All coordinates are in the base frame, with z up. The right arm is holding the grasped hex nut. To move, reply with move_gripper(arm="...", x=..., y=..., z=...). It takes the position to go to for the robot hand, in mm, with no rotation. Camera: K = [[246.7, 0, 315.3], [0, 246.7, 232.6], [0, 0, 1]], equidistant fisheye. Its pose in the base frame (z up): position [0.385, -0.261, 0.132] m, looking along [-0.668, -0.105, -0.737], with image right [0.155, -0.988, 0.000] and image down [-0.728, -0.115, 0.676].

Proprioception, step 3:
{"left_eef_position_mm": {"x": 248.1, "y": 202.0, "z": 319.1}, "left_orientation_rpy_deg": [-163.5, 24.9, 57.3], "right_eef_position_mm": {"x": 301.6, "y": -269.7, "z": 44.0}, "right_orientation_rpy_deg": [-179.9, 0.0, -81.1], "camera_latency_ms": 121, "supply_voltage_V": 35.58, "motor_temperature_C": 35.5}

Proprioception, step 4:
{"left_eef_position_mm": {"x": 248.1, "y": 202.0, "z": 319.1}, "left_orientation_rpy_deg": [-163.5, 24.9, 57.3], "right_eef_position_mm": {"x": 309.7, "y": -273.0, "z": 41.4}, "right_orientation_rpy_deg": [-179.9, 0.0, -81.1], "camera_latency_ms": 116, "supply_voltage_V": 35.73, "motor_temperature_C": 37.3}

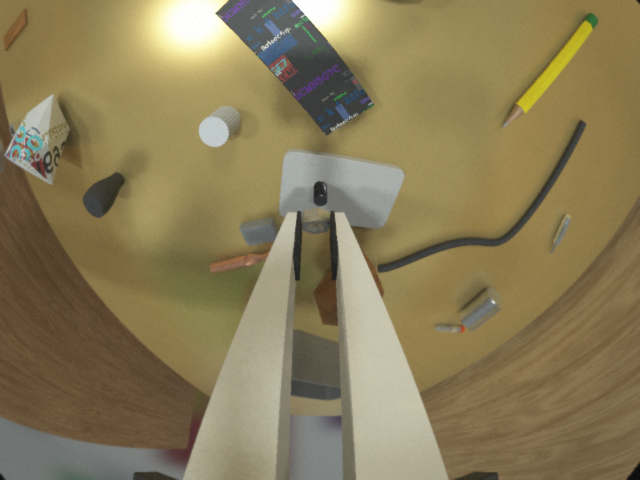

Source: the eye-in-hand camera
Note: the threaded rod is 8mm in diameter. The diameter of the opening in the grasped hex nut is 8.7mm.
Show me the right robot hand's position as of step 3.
{"x": 301.6, "y": -269.7, "z": 44.0}
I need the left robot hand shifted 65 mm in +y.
move_gripper(arm="left", x=248.1, y=267.0, z=319.1)
